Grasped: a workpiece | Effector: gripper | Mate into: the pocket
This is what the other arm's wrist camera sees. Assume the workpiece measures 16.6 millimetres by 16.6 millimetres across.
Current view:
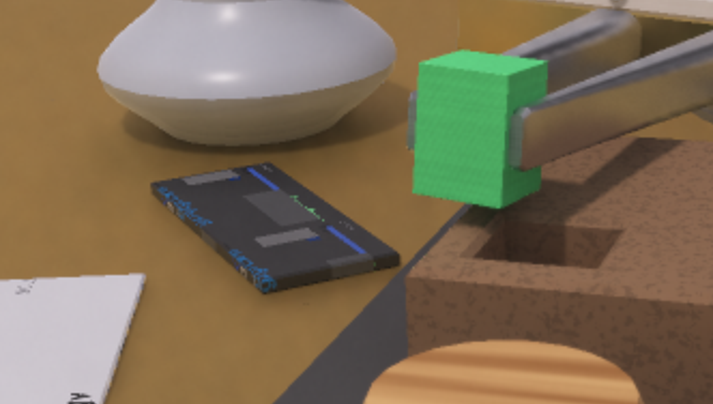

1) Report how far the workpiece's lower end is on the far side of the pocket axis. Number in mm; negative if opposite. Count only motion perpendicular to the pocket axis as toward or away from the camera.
13
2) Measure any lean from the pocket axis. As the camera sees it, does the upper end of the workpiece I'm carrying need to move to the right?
No
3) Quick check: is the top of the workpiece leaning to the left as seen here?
No.
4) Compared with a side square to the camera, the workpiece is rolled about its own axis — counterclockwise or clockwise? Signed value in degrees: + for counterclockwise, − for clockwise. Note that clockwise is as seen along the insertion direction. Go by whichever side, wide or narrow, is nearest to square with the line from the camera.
-24.7
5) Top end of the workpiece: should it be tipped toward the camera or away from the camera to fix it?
toward
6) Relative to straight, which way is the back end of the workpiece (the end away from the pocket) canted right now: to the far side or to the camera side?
Far side
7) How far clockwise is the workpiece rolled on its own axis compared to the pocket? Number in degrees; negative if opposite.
8.2
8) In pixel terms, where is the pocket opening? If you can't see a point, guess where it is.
(547, 238)
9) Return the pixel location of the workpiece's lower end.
(477, 191)
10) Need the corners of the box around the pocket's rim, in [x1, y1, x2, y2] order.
[468, 213, 623, 266]
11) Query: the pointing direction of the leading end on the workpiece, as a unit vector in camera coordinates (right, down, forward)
[-0.04, 0.98, 0.19]
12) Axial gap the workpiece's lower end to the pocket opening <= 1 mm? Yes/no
no
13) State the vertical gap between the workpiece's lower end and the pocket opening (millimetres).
4 mm
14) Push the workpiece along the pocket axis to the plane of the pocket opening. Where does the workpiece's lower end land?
(477, 214)
